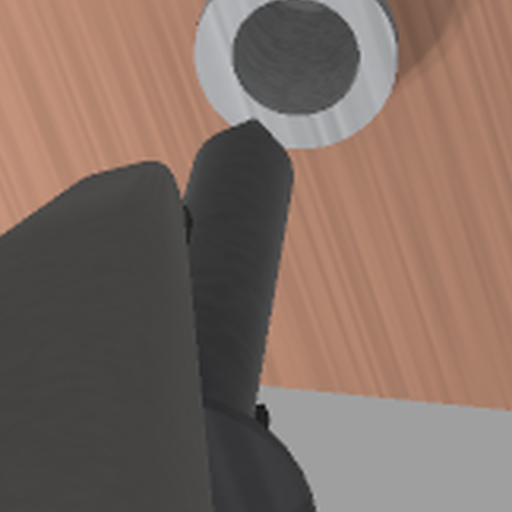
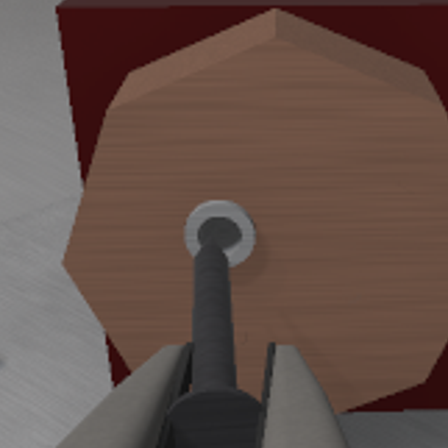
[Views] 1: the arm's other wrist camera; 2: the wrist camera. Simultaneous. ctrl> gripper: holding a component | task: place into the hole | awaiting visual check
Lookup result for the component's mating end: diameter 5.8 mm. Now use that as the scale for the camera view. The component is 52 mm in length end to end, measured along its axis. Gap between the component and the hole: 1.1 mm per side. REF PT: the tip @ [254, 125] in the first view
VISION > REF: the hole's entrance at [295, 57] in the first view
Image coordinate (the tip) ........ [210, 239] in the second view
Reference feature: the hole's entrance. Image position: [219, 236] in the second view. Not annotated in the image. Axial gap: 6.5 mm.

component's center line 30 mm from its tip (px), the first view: [208, 327]
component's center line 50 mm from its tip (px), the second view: [215, 425]
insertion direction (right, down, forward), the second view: [-0.05, -0.50, 0.86]
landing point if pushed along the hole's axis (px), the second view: [212, 223]
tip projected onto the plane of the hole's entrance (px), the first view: [262, 82]
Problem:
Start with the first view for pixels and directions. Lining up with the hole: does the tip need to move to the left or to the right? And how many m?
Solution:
right, 0.0018 m
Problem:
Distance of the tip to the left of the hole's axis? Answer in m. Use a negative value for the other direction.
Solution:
0.0018
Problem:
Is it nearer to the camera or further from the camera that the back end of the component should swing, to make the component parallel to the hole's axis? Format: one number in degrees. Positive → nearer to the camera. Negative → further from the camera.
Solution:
-5
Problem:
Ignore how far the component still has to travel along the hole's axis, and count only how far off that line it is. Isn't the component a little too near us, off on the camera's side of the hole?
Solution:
No
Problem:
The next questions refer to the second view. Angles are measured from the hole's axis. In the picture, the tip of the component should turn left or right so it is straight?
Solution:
right
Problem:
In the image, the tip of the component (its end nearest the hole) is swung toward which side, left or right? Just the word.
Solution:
left
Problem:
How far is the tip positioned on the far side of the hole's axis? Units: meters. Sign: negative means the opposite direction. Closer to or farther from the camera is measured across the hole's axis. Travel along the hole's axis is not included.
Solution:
-0.0023
